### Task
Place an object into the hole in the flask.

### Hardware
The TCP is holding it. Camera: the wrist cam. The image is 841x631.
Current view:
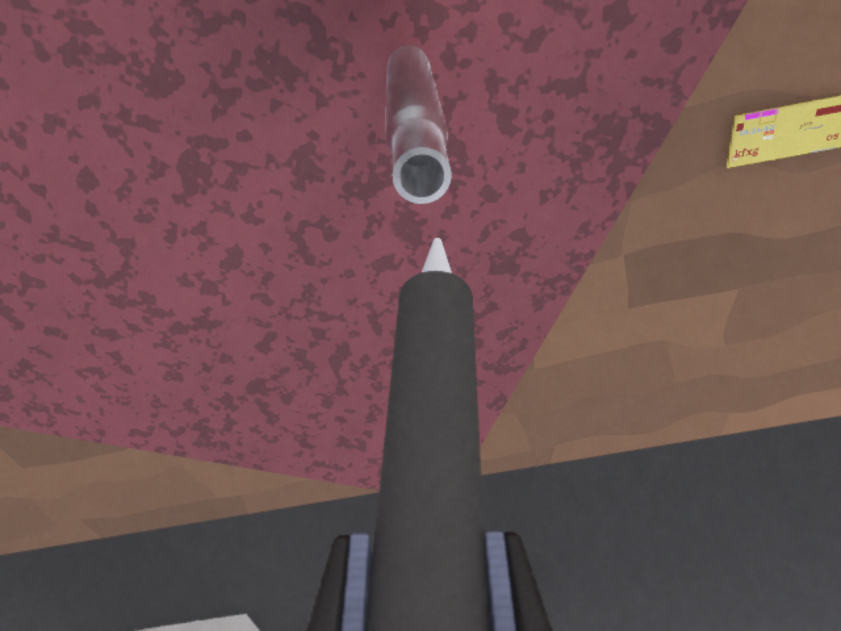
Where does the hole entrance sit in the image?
[421, 176]

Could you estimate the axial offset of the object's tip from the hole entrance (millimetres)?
6.8 mm

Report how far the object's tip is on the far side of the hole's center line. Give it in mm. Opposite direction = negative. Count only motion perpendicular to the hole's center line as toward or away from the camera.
13.0

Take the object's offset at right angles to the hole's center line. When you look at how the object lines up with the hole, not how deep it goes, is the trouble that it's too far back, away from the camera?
Yes

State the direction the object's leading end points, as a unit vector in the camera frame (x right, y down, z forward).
[0.04, -0.68, 0.73]

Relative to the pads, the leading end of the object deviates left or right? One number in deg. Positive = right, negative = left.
3

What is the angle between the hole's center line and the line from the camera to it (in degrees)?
22°

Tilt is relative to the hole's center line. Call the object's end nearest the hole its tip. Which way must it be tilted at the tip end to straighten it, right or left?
left

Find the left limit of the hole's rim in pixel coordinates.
[399, 179]

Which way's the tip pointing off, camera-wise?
Toward the camera.

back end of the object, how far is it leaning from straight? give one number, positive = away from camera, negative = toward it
+6°

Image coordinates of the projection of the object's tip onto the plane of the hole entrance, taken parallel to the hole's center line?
[435, 227]

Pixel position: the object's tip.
[437, 241]
